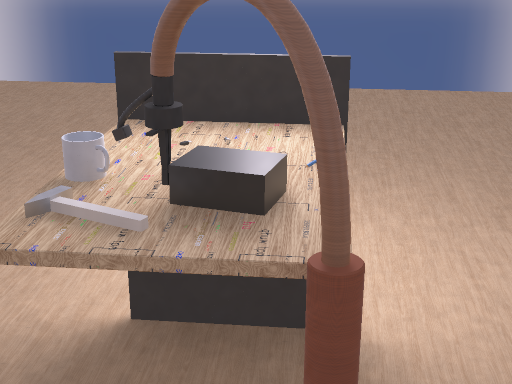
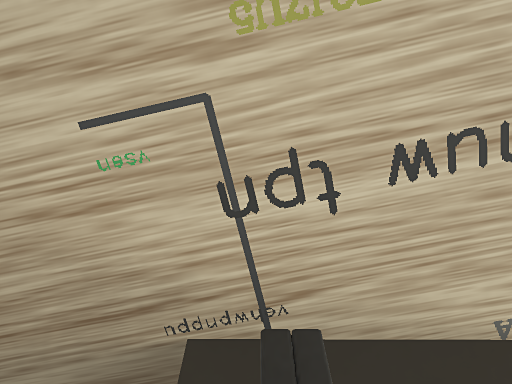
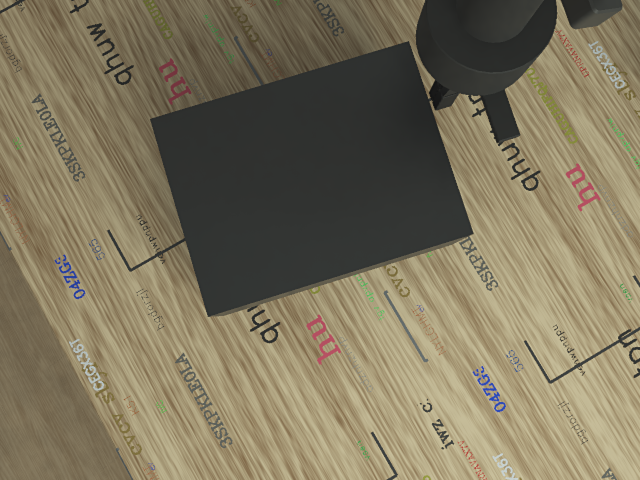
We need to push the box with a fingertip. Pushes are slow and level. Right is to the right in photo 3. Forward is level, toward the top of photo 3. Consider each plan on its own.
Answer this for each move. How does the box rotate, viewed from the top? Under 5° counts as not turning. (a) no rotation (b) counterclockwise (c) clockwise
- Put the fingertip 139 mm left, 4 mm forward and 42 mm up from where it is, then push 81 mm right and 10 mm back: c
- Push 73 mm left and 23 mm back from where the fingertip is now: b
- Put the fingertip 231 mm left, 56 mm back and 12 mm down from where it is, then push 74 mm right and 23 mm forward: c
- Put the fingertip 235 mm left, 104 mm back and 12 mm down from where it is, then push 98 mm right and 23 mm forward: a
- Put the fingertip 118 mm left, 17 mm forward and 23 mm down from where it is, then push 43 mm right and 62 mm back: c
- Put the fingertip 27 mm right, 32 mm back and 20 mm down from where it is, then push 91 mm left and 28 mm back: a
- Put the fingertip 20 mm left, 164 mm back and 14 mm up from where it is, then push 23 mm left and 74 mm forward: b
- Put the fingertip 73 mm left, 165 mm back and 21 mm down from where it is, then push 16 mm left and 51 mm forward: a
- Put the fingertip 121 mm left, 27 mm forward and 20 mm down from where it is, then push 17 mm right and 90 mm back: a
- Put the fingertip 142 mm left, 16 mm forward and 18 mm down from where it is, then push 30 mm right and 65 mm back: a
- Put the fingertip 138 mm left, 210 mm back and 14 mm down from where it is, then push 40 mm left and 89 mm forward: c
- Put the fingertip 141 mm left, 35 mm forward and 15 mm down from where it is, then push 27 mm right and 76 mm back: a
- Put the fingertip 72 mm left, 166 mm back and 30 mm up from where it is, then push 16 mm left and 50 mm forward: a
